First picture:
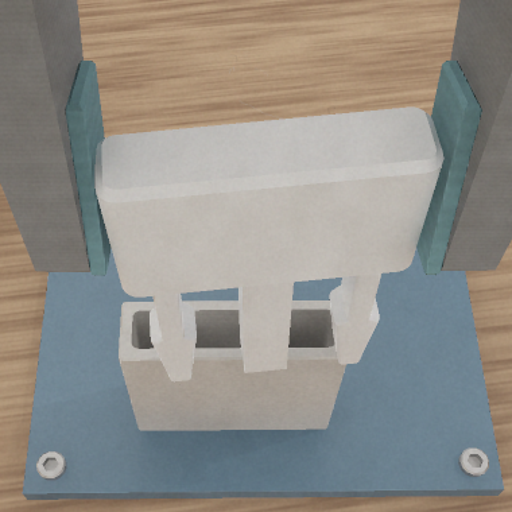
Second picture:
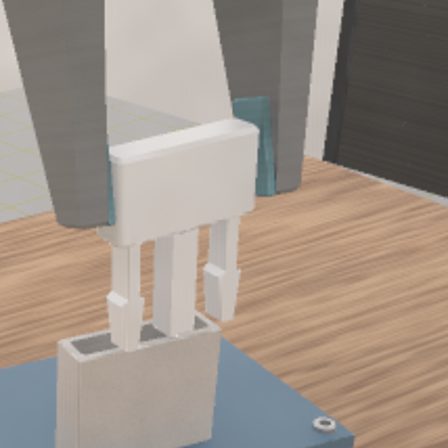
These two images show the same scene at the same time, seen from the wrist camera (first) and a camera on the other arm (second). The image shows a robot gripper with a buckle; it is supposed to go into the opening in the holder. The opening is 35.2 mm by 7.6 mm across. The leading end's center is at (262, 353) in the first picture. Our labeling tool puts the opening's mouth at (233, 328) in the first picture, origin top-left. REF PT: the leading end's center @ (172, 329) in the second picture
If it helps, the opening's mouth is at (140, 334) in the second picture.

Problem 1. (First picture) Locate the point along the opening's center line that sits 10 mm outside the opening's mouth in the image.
(233, 298)
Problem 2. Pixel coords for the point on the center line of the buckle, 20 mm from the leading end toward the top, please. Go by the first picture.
(264, 286)
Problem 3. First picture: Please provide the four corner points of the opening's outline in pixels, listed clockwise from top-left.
(132, 310), (333, 309), (336, 347), (130, 348)
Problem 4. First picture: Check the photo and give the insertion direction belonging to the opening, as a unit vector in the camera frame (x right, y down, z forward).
[0.00, 0.45, 0.89]
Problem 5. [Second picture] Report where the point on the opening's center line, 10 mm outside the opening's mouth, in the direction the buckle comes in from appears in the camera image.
(142, 297)
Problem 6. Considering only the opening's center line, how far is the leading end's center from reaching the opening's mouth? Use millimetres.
3.3 mm
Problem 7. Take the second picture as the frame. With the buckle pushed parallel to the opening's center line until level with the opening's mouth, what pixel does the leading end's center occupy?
(172, 341)
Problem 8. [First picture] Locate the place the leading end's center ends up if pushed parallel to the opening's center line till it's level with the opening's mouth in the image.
(262, 362)
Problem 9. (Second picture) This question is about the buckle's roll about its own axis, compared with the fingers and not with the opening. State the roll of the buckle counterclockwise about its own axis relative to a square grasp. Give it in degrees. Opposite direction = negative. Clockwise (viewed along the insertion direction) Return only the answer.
5
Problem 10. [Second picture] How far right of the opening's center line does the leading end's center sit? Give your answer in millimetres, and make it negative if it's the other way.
7.7
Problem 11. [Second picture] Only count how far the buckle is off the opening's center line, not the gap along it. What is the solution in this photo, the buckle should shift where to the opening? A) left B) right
A
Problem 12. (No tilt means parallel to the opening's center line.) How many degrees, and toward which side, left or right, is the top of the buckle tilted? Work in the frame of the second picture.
2 degrees, left
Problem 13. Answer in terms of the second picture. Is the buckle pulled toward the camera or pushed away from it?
pulled
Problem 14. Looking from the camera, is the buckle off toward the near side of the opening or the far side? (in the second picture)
Near side
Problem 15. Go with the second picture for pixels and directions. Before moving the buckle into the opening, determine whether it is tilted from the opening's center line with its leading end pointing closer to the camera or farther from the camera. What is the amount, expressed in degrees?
0°
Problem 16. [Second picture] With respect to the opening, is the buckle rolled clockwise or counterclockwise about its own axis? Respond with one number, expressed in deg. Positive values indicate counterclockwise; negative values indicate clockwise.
5
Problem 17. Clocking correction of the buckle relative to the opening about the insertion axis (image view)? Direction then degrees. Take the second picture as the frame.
CW 5 deg
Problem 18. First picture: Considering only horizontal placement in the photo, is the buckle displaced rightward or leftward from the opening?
It's displaced rightward.
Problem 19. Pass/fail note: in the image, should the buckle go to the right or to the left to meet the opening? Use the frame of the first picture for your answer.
To the left
